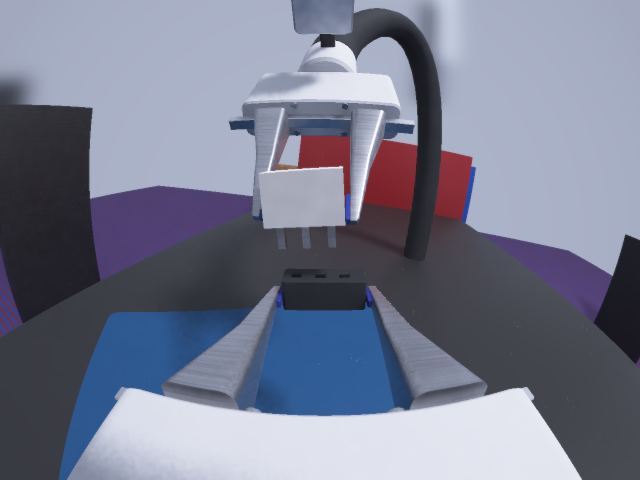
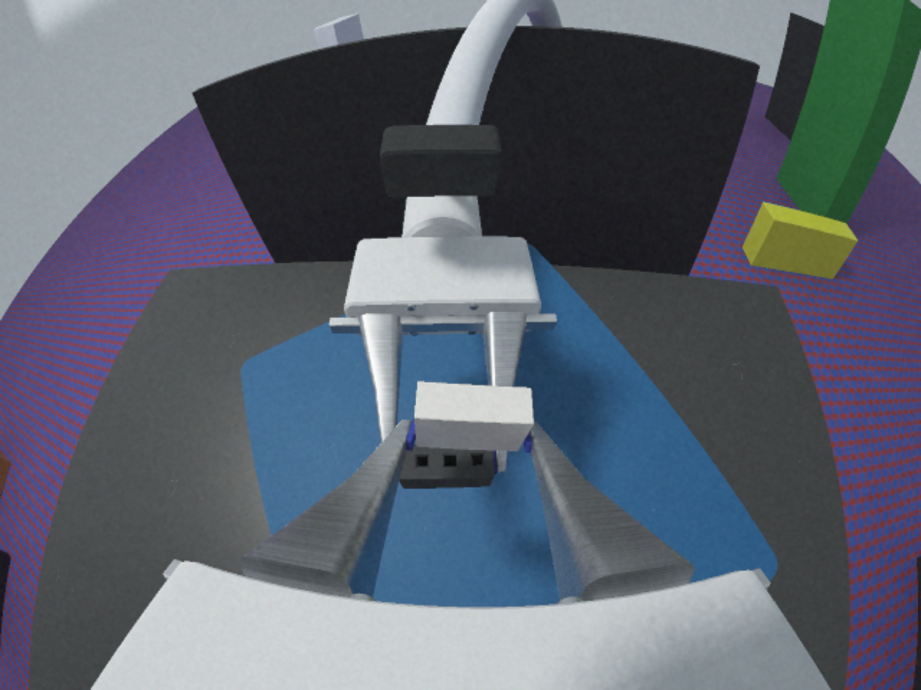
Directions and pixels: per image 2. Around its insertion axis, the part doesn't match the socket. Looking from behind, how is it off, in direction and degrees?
Clockwise by 4°
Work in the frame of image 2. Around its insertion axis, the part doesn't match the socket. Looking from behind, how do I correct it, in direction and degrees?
Counter-clockwise by 4°
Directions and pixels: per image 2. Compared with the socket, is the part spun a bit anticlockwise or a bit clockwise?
clockwise
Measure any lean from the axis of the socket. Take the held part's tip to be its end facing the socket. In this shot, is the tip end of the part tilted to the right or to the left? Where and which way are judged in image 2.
It's tilted to the left.
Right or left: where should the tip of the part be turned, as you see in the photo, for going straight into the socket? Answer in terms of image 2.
right
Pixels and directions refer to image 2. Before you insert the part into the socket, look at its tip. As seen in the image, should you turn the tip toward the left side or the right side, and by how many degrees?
The right side, 3 degrees
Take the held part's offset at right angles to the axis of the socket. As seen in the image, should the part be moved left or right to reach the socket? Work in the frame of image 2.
Left
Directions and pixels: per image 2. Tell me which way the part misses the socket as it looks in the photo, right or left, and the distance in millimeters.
Right, 6 millimeters
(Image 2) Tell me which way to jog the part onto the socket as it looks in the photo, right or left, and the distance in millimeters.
Left, 6 millimeters
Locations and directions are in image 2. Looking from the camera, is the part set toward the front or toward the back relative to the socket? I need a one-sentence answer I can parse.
It is set toward the back.
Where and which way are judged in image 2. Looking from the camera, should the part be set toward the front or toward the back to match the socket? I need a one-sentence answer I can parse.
It should be set toward the front.
